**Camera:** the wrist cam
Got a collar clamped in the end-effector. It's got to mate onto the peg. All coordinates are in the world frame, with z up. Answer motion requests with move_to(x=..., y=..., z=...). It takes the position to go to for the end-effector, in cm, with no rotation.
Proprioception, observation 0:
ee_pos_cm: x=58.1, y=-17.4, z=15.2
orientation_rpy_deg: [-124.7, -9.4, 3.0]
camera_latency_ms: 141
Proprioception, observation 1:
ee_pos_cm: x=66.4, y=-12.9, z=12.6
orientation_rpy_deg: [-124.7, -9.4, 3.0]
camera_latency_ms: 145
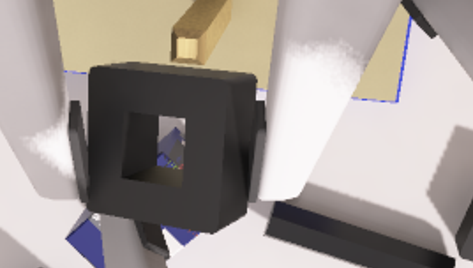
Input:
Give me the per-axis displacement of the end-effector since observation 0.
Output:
x=8.3, y=4.5, z=-2.6
